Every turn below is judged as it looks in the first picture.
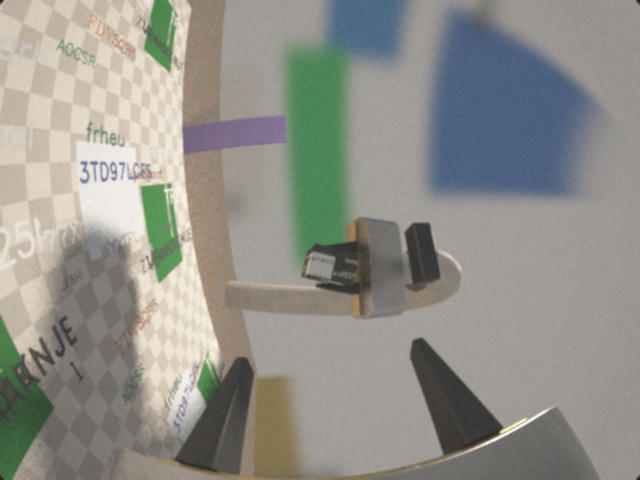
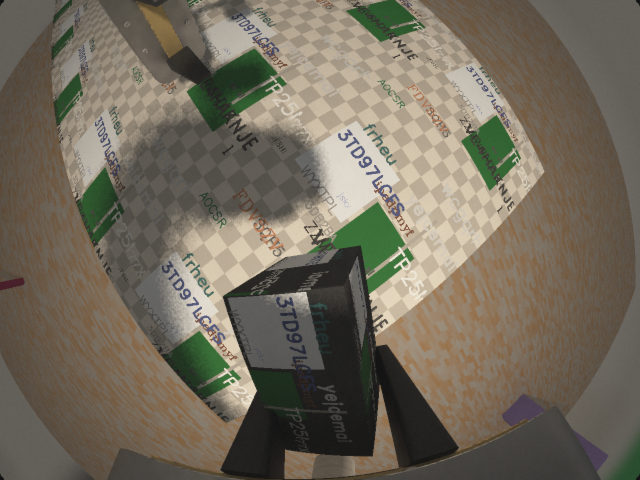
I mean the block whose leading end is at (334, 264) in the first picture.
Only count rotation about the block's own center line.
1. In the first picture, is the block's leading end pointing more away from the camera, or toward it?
toward
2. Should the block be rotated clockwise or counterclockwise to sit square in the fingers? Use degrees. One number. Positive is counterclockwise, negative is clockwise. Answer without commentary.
14
